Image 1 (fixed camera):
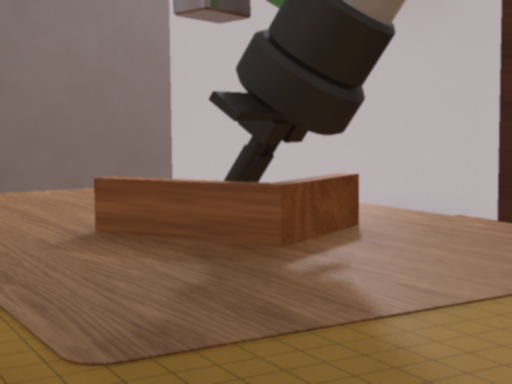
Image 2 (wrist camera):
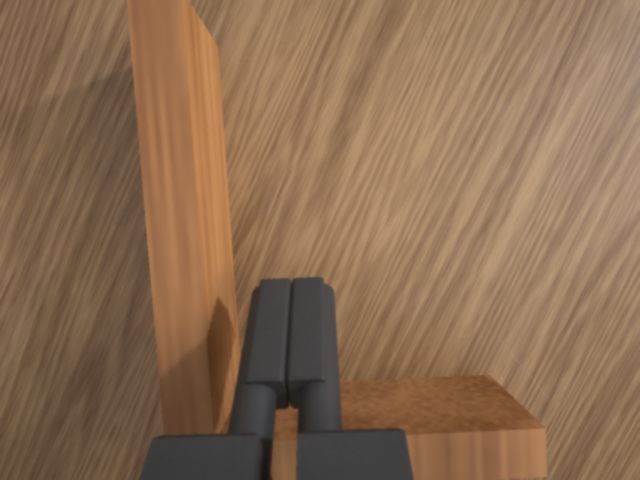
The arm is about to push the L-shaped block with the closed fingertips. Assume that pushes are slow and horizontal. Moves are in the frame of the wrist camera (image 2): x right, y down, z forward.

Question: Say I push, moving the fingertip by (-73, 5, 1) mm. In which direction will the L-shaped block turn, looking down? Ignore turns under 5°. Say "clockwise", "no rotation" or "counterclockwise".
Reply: counterclockwise

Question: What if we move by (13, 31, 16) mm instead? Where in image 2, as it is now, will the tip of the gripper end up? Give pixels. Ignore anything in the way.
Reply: (335, 376)

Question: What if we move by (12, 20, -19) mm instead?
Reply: (338, 387)
